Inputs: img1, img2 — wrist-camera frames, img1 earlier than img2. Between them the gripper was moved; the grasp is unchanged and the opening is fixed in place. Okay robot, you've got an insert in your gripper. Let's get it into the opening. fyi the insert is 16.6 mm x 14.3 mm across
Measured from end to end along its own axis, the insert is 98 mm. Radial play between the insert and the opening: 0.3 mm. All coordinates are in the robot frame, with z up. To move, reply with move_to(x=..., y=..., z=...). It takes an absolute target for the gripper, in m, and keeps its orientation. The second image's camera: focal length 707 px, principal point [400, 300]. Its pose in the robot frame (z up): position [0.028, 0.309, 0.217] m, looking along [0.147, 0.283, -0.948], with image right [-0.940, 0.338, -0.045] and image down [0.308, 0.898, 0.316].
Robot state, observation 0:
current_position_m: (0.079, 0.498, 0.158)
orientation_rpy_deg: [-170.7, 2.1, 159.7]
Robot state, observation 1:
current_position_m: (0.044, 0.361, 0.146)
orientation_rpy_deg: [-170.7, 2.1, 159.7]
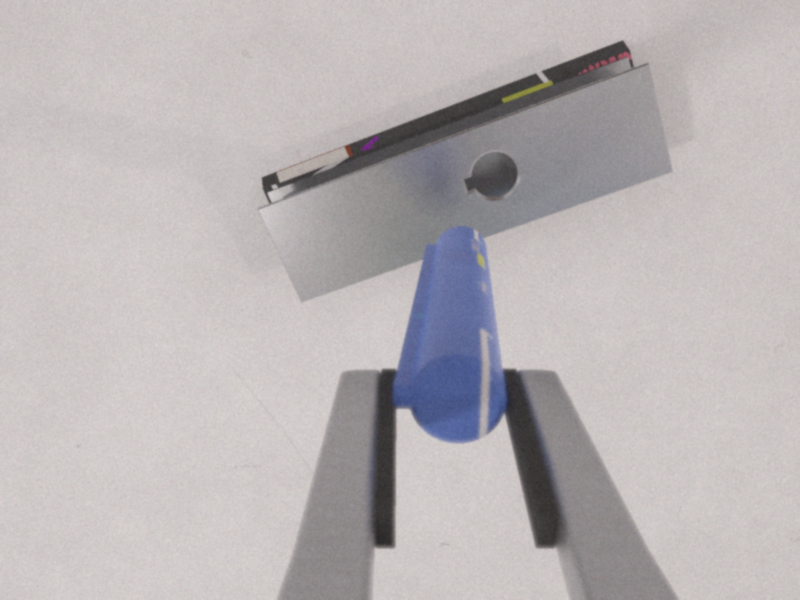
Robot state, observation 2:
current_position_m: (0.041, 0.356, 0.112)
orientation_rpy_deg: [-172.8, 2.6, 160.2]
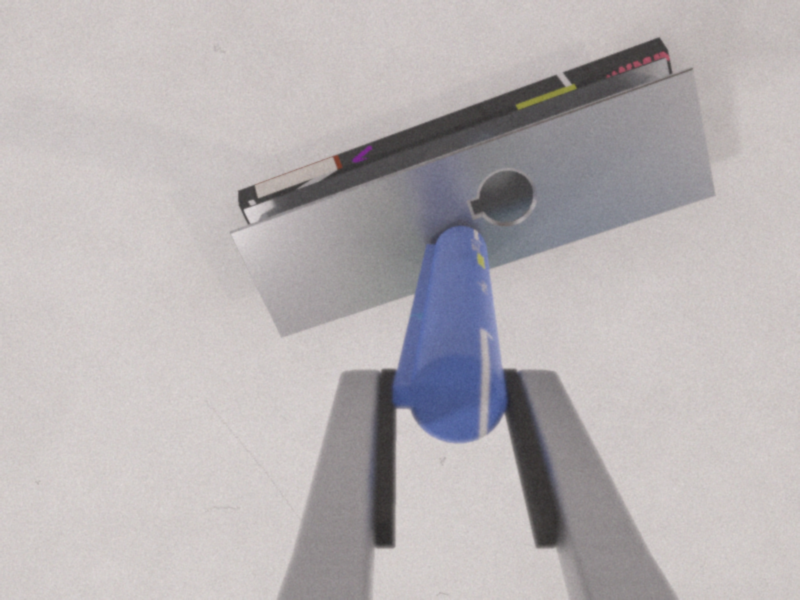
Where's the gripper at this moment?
(0.041, 0.356, 0.112)
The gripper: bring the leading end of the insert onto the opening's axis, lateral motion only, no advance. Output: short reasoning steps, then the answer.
Now at (0.041, 0.356, 0.112)
Move by (-0.016, -0.009, 0.001)
x: 0.041 - 0.016 = 0.025
y: 0.356 - 0.009 = 0.347
z: 0.112 + 0.001 = 0.113
Final answer: move_to(x=0.025, y=0.347, z=0.113)
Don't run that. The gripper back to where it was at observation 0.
move_to(x=0.079, y=0.498, z=0.158)
